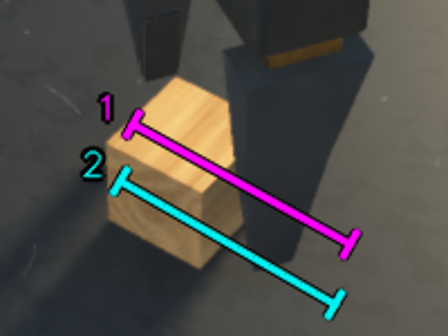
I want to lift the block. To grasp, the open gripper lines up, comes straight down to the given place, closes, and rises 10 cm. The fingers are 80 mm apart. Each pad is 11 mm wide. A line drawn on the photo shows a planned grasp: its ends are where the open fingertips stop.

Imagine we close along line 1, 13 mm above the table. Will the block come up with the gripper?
Yes
